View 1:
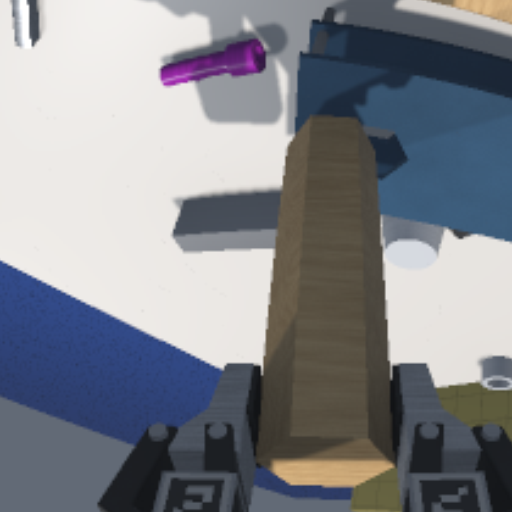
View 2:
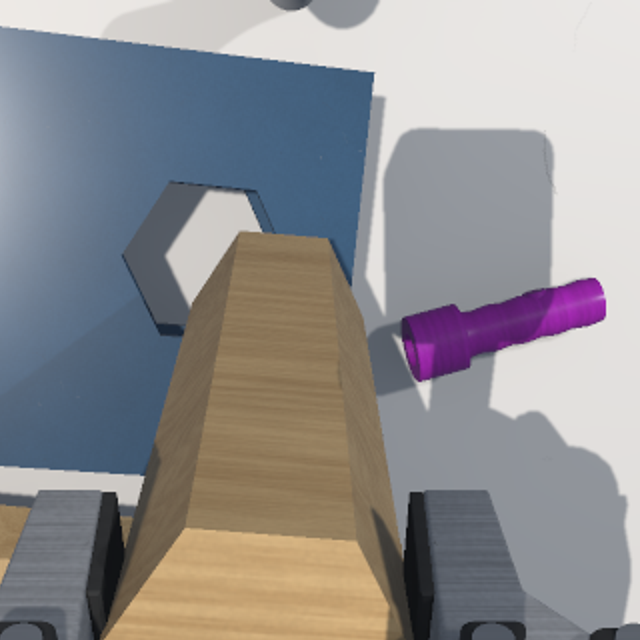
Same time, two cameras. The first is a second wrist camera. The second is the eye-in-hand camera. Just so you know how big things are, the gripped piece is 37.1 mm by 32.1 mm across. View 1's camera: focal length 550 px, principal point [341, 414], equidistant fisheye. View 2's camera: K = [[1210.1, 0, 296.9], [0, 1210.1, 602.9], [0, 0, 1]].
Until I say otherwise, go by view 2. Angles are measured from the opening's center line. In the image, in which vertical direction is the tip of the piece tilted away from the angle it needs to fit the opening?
Up

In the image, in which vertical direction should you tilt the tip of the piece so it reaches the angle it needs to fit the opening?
Down

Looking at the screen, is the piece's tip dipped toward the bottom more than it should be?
No

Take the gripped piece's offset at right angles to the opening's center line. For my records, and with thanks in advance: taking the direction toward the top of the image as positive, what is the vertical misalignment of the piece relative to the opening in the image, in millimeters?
-9 mm

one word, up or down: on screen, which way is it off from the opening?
down

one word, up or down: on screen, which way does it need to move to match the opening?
up

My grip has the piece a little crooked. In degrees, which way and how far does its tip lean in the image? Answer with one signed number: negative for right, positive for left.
-8°

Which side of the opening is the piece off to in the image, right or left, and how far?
Right, 14 mm

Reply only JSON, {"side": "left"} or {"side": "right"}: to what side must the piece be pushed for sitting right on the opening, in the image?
{"side": "left"}

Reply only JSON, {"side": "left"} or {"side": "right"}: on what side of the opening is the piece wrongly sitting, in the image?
{"side": "right"}
